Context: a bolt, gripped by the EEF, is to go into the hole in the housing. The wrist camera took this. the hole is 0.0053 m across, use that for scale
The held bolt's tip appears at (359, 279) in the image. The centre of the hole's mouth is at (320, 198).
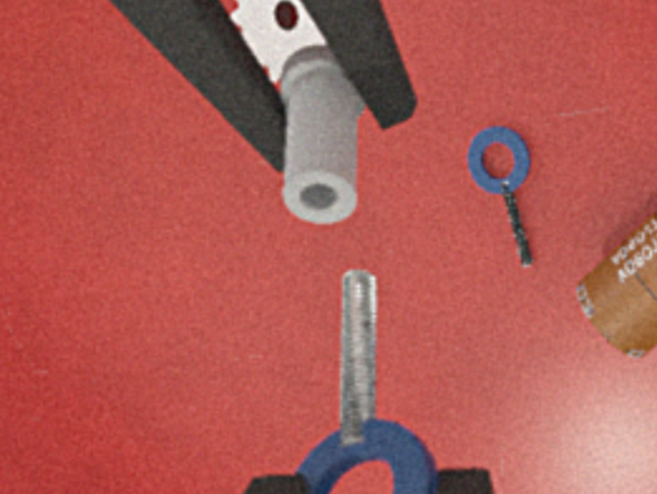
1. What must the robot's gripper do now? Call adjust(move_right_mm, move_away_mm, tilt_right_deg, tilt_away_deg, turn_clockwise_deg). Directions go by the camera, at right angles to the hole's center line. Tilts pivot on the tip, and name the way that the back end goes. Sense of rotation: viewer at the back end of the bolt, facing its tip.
adjust(-5.9, -4.1, 0, 2, 0)
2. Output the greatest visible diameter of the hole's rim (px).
37 px
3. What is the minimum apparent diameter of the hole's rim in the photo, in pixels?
25 px
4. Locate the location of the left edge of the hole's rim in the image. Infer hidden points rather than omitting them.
(301, 197)
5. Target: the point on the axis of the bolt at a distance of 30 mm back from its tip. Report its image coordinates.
(357, 455)
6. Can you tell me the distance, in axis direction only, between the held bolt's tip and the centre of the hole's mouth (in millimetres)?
11 mm
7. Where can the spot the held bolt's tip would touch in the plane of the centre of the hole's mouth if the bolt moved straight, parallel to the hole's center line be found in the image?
(359, 220)
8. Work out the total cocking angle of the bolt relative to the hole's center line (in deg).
2°
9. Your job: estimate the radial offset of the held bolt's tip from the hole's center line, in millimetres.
7 mm
